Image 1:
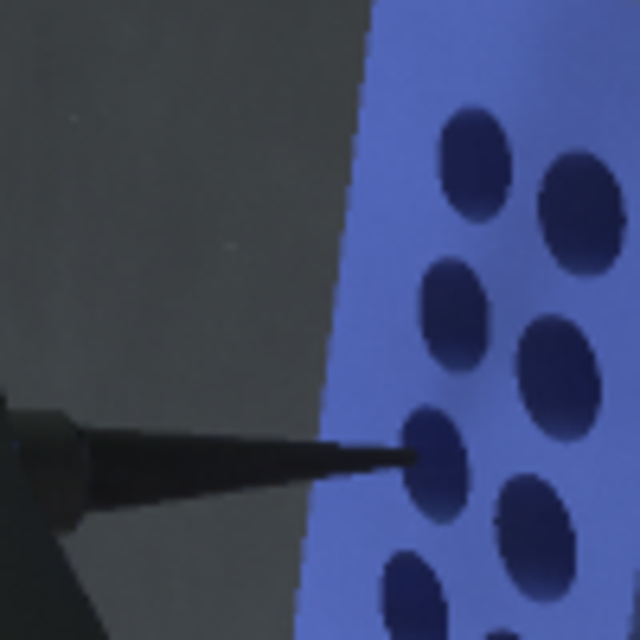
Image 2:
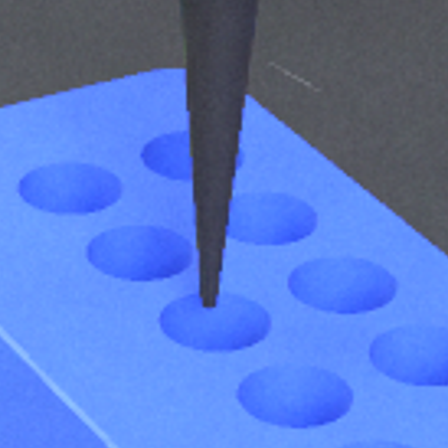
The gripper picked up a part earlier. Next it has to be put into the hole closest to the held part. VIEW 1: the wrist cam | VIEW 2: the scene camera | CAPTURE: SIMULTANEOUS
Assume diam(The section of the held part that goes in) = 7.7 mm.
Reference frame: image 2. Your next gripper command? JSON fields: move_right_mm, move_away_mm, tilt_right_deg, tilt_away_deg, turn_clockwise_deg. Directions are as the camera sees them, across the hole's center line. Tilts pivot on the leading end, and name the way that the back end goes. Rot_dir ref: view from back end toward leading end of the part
{"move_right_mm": 0.7, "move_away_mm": -0.3, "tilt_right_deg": 0, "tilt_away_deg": 0, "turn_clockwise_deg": 0}
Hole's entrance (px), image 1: (433, 464)
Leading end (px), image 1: (415, 456)
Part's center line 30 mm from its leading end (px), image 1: (122, 468)
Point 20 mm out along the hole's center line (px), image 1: (241, 472)
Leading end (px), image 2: (208, 304)
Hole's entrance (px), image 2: (215, 321)
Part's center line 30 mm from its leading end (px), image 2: (218, 22)
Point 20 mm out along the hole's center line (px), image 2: (221, 137)
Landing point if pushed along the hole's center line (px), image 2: (208, 319)
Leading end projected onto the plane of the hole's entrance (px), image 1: (431, 456)
